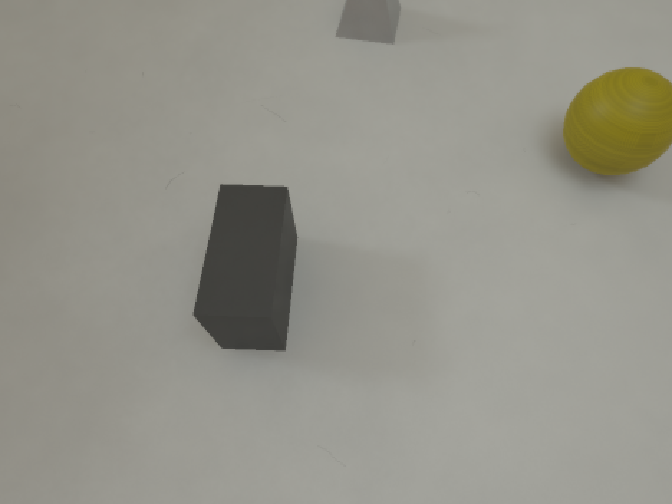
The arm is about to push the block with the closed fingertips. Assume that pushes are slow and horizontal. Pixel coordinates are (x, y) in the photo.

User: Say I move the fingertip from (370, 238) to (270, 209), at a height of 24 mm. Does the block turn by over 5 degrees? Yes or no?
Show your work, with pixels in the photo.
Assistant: In the photo, it goes mostly left.
The center of mass is at (253, 269). Projected to the push's height, it's at (251, 264).
The push's line passes above the center of mass.
Pushing left, above the center of mass, turns it counterclockwise.
Answer: Yes
